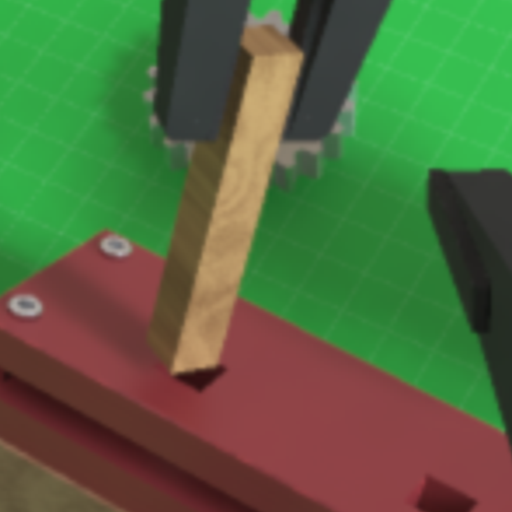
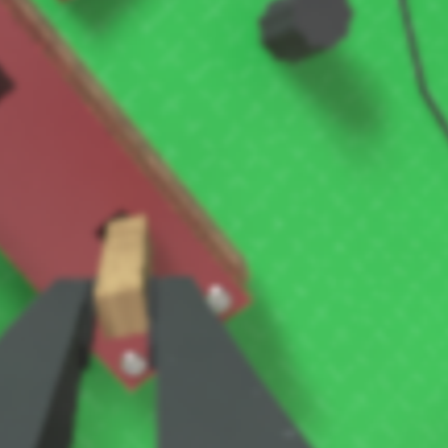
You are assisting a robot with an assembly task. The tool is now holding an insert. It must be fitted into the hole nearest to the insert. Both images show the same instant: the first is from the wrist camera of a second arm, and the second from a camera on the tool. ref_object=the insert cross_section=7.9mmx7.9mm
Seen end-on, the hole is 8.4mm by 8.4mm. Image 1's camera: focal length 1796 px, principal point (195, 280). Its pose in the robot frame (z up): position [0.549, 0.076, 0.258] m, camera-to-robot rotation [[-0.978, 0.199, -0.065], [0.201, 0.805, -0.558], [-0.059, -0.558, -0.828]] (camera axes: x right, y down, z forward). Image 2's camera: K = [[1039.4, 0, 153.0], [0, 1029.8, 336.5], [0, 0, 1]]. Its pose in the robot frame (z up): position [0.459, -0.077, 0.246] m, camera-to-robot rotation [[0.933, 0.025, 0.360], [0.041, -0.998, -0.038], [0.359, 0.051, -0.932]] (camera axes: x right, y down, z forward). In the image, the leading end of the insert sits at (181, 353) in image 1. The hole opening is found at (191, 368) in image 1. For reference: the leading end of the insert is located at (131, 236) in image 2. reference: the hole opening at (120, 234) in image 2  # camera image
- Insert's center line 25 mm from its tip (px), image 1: (218, 210)

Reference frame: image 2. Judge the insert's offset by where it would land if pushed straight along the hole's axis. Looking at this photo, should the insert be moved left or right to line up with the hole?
It should be moved left.

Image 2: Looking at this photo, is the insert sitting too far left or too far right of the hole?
It's sitting too far right.
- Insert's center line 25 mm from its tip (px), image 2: (127, 269)
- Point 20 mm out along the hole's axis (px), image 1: (219, 256)

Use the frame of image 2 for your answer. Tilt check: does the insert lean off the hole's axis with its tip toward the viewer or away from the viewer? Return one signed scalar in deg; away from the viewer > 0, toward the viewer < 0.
1
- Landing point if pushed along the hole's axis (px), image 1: (176, 370)
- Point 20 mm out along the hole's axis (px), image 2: (117, 260)

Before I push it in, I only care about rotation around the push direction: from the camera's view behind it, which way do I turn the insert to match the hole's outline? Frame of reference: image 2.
Counterclockwise

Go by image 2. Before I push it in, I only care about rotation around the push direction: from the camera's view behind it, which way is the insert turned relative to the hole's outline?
Clockwise

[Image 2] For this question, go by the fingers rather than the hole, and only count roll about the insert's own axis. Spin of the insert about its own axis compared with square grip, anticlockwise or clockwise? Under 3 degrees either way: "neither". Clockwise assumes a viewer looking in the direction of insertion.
Anticlockwise

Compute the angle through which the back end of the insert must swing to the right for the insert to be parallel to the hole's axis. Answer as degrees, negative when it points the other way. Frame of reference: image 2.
1
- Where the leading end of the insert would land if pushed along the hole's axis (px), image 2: (131, 232)

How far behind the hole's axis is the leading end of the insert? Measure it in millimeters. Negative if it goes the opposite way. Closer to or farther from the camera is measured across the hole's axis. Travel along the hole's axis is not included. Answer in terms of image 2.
-0.7
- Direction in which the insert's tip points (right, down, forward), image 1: [-0.21, 0.82, 0.54]

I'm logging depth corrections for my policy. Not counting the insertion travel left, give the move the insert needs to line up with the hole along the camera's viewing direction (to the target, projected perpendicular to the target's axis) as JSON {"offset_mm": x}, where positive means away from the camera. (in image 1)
{"offset_mm": 1.5}

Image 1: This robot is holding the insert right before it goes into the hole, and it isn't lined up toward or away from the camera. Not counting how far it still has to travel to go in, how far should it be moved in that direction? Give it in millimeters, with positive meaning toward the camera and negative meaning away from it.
-1.5 mm
